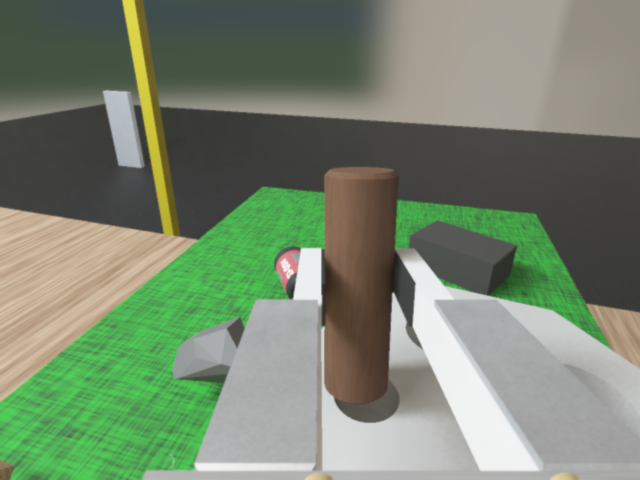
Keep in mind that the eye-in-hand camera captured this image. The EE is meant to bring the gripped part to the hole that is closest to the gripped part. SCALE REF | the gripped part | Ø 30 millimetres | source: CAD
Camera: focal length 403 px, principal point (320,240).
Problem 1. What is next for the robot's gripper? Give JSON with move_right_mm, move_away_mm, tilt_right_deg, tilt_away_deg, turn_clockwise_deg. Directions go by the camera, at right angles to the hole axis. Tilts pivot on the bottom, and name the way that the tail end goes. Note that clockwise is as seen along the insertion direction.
{"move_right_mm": 5.3, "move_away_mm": -1.0, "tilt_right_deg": 2, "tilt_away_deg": -11, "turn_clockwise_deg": 0}

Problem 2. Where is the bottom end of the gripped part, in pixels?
(355,386)

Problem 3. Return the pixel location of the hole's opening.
(366,395)

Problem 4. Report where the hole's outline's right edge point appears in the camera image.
(399,399)

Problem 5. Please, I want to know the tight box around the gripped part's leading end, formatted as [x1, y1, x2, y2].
[328, 370, 383, 404]

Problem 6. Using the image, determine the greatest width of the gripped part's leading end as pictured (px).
55 px

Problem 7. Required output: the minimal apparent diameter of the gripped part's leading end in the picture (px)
34 px

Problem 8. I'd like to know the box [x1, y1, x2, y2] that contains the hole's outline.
[333, 371, 399, 423]

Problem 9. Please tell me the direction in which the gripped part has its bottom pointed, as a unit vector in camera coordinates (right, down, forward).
[0.00, 0.96, 0.27]

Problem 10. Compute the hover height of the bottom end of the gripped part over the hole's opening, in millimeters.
4 mm

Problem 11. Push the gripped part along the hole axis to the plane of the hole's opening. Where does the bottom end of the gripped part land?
(355,392)
